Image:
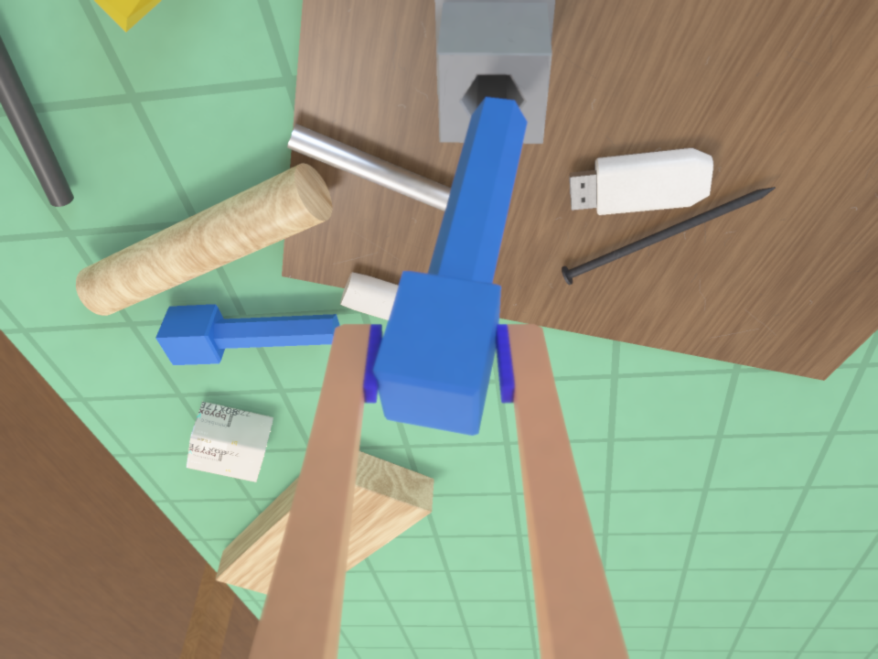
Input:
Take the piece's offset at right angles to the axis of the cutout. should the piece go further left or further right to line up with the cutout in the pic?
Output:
further left
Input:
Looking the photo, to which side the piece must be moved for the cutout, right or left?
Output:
Left
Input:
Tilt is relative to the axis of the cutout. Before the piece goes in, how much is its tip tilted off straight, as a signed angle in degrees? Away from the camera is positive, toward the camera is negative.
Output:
-9.7°
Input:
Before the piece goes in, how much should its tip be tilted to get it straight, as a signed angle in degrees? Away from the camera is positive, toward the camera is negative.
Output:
+9.7°
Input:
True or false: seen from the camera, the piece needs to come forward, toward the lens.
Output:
False
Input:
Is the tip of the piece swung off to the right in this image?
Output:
Yes.
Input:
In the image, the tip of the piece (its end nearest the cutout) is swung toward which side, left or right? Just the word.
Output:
right
